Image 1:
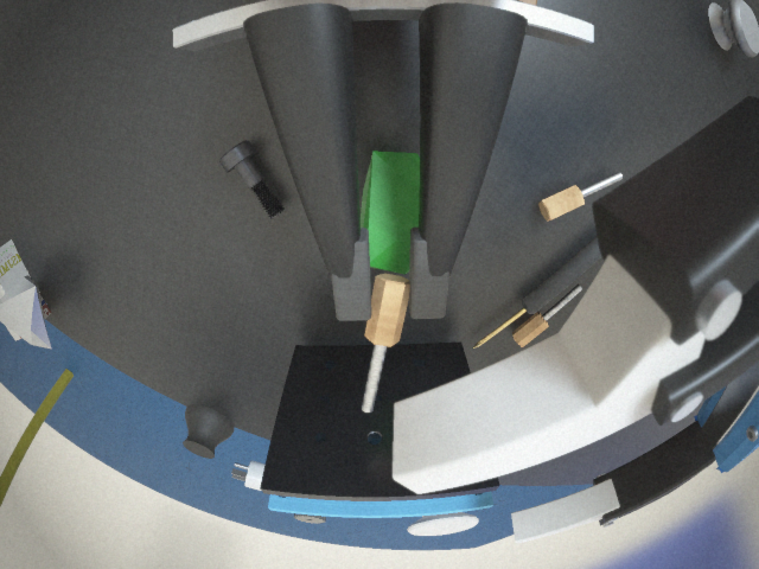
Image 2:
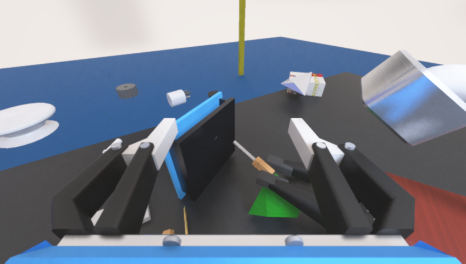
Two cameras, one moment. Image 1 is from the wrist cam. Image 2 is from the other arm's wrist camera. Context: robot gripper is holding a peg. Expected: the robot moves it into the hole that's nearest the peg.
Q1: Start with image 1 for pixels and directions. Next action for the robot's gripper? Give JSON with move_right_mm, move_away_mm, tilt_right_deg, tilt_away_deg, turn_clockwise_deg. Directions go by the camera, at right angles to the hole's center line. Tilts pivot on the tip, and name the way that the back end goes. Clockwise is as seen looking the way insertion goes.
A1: {"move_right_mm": 1.9, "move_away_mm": -0.1, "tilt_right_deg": -13, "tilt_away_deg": -17, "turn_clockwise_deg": 0}

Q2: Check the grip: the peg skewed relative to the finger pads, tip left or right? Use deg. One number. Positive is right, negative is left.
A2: -12

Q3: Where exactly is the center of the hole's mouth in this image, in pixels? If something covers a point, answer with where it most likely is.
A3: (374, 438)

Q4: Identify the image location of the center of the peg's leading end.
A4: (367, 409)

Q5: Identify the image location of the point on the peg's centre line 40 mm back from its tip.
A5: (388, 307)

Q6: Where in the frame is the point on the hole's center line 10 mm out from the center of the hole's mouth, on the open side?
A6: (373, 426)

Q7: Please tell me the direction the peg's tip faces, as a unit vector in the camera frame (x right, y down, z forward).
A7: [-0.18, 0.95, 0.24]

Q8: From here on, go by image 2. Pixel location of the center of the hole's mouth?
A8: (215, 136)

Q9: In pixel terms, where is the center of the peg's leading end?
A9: (234, 142)

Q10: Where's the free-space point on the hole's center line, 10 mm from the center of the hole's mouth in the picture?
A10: (223, 139)

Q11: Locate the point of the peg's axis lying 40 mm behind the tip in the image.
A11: (263, 168)

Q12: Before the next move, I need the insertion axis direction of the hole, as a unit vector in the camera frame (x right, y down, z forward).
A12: [-0.87, -0.28, 0.39]

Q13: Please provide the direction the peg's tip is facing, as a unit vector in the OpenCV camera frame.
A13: [-0.72, -0.62, 0.32]

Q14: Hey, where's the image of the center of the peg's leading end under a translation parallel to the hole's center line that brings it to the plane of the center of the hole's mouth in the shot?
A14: (216, 135)

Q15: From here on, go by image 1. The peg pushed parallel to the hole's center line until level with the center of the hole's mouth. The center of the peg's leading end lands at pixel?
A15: (370, 438)

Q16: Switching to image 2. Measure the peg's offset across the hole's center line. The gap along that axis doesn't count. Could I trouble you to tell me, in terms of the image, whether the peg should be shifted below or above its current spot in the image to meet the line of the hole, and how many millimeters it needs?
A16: Below, 1.3 mm

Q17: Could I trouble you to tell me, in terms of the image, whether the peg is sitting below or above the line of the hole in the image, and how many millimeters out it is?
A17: Above, 1.3 mm
